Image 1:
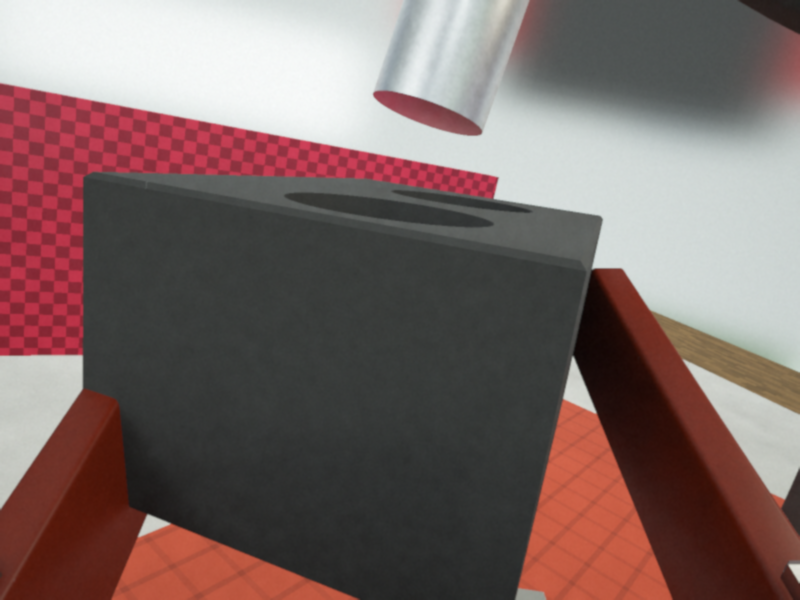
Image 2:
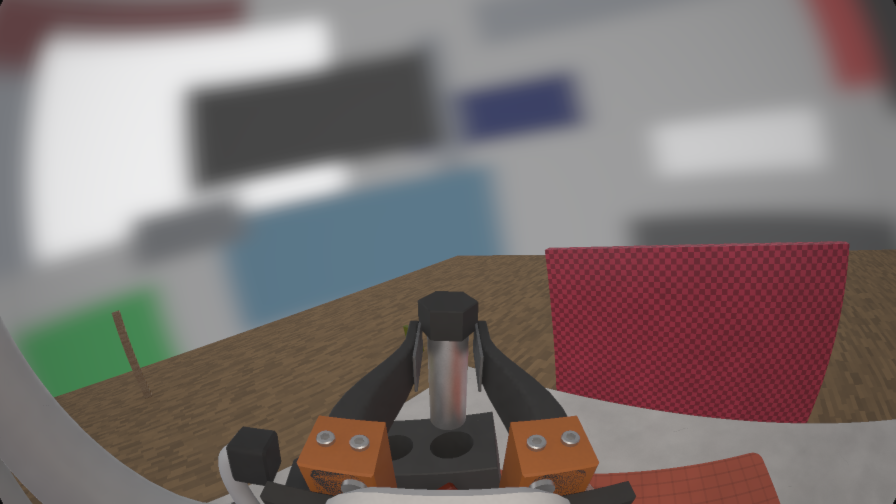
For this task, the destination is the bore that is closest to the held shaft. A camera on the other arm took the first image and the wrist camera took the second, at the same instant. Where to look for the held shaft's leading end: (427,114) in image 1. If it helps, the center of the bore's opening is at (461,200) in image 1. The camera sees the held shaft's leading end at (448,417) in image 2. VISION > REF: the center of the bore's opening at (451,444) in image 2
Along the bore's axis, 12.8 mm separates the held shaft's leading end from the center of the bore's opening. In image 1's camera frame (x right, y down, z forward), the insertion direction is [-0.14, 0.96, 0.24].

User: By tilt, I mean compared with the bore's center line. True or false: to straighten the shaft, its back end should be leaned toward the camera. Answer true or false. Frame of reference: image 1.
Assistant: true
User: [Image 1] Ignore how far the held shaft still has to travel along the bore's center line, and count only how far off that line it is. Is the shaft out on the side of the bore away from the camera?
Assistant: Yes
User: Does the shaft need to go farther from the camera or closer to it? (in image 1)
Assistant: Closer to the camera, by 1.9 mm.
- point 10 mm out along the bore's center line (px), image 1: (471,137)
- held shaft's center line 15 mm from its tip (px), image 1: (458,22)
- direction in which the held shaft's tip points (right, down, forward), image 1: [-0.33, 0.94, 0.11]
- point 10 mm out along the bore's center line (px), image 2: (448,430)
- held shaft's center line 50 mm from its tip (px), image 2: (448,338)
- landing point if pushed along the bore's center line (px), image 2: (452,435)
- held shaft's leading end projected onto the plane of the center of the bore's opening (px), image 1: (416,193)
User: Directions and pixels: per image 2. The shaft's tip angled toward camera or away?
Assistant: away
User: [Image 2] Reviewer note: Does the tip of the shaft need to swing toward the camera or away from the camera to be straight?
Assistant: The tip needs to swing 10° toward the camera.
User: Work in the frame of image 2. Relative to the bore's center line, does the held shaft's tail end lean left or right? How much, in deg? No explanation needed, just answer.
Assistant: right, 9 deg
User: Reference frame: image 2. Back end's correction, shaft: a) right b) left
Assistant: b
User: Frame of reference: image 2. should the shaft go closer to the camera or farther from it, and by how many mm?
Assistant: closer to the camera, 7.7 mm
